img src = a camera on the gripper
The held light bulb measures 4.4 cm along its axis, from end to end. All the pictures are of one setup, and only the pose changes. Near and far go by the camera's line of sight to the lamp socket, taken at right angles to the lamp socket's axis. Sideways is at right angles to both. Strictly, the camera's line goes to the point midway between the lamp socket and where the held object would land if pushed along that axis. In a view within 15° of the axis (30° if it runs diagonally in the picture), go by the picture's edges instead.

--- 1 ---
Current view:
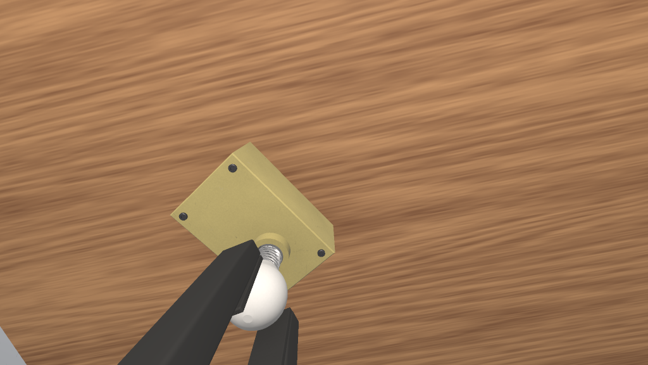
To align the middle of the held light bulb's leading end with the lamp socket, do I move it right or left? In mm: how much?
0.0 mm
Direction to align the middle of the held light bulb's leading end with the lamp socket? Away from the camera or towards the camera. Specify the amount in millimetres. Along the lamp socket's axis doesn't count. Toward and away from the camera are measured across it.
0.0 mm
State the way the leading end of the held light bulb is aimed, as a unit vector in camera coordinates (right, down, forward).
[0.00, -0.29, 0.96]

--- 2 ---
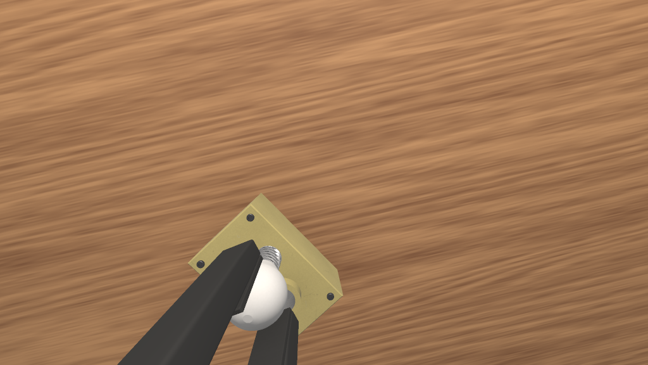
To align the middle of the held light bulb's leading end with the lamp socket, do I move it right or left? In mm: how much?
right, 12.6 mm
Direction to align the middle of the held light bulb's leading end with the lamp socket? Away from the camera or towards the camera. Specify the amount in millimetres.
away, 25.9 mm
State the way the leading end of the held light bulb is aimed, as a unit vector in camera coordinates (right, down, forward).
[0.00, -0.29, 0.96]

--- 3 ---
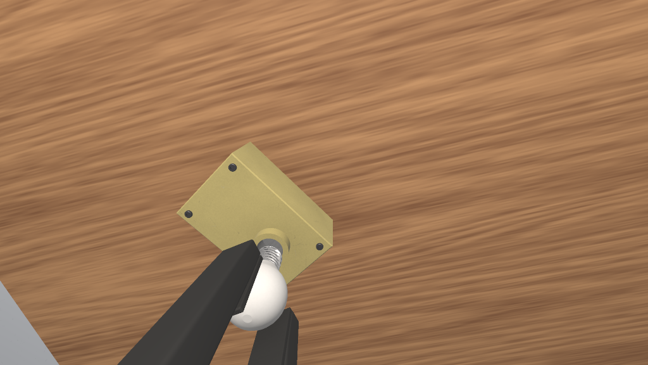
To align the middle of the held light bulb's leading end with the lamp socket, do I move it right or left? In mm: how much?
left, 1.3 mm
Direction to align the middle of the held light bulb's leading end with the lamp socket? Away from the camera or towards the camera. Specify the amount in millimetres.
away, 1.6 mm
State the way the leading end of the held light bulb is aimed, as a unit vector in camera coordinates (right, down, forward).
[0.01, -0.29, 0.96]

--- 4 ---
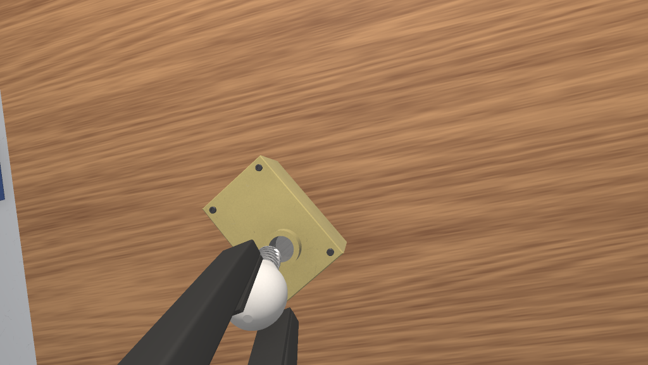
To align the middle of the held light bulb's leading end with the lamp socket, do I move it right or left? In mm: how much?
right, 3.2 mm
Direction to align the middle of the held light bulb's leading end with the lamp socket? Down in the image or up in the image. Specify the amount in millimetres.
up, 1.6 mm
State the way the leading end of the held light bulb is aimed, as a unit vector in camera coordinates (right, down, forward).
[0.00, -0.29, 0.96]

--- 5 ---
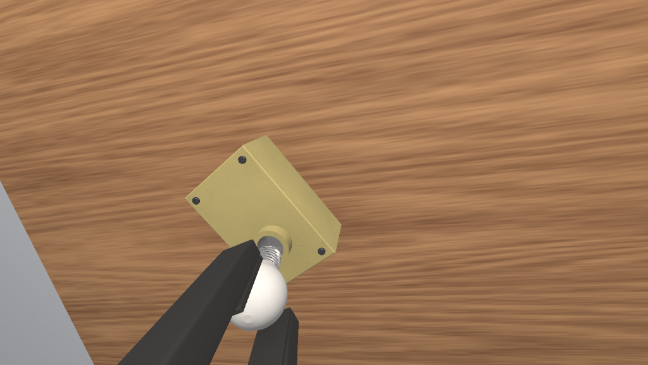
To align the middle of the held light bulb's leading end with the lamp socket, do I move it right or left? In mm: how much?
left, 1.9 mm
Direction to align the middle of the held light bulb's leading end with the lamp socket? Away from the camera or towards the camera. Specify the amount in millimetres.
towards, 1.0 mm
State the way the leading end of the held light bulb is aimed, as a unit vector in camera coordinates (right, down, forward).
[0.00, -0.29, 0.96]

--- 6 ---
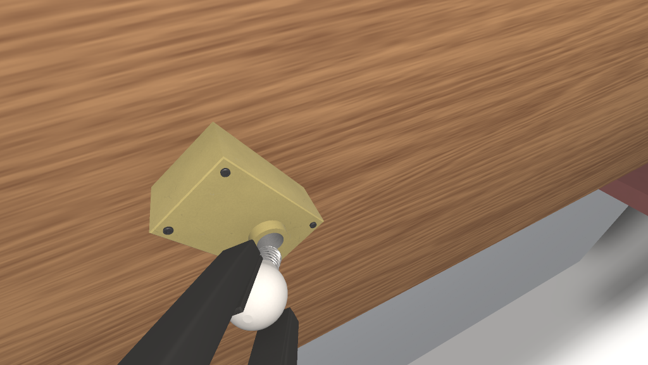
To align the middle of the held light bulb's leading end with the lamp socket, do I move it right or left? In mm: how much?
right, 3.2 mm
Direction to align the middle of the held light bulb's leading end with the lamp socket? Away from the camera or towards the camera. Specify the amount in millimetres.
towards, 1.9 mm
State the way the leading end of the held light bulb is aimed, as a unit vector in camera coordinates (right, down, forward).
[0.00, -0.29, 0.96]
